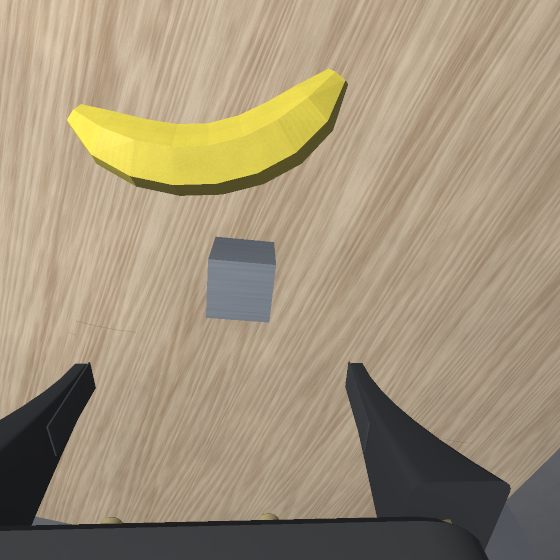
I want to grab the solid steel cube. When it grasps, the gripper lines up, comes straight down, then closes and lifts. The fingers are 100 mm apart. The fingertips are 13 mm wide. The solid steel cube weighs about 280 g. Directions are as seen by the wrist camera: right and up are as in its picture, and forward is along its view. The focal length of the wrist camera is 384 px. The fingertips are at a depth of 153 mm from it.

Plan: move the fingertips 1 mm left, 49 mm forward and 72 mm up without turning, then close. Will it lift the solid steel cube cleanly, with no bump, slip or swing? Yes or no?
No

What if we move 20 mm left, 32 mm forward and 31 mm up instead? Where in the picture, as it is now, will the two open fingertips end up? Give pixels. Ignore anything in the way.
[83, 291] and [293, 293]

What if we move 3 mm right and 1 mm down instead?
[100, 378] and [353, 377]

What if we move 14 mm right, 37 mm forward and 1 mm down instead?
[159, 357] and [362, 357]

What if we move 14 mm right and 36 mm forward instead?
[159, 356] and [363, 356]
